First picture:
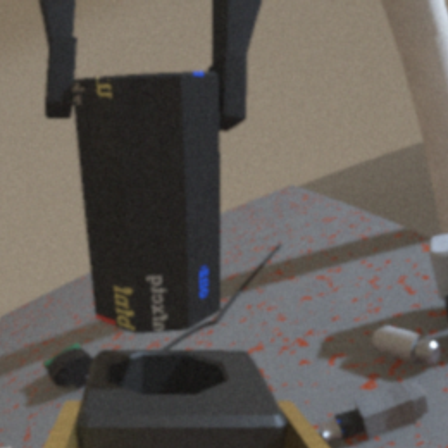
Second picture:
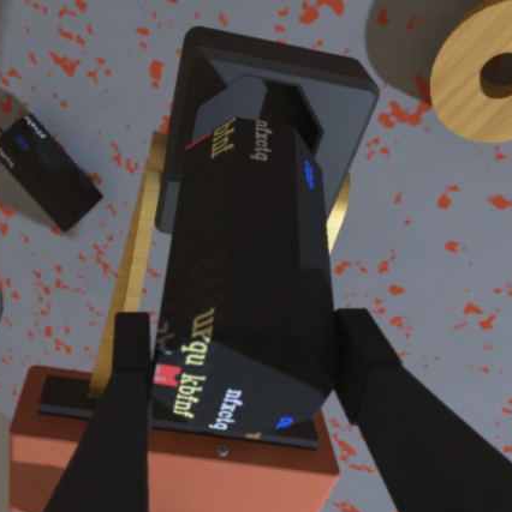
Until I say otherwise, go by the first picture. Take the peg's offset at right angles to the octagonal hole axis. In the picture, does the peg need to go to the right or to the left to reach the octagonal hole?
It needs to go to the right.
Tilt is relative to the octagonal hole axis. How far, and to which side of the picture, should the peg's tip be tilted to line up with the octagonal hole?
3° to the left
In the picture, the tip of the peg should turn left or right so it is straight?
left
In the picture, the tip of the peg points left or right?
right
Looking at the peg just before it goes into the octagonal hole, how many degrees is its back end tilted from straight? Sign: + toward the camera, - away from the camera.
+11°
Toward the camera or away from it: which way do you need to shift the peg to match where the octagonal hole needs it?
Away
